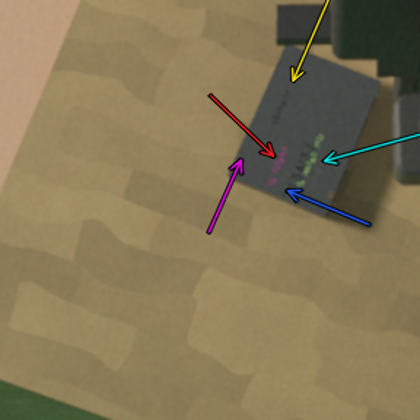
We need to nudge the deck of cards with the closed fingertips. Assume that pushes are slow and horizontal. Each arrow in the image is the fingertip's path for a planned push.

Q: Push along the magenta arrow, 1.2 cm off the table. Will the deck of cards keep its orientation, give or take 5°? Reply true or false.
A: false
